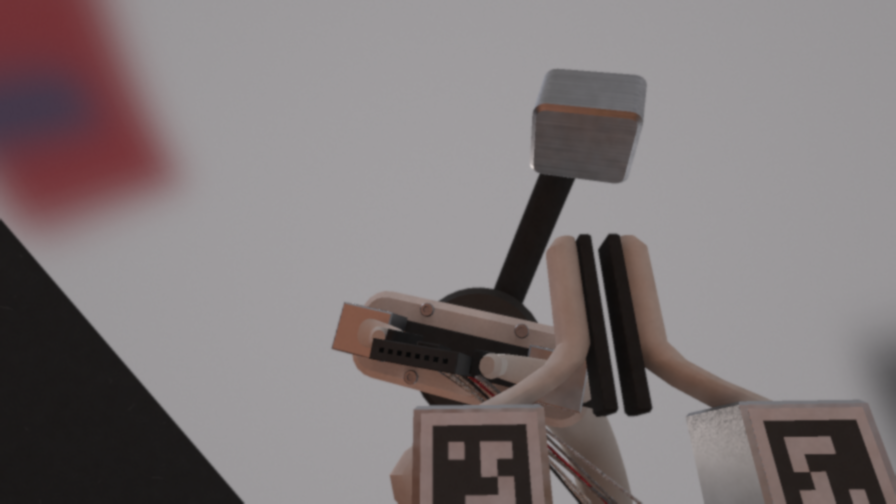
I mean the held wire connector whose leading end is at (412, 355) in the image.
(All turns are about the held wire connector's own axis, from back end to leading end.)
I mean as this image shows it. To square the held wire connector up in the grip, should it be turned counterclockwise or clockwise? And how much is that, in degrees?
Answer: clockwise, 4°
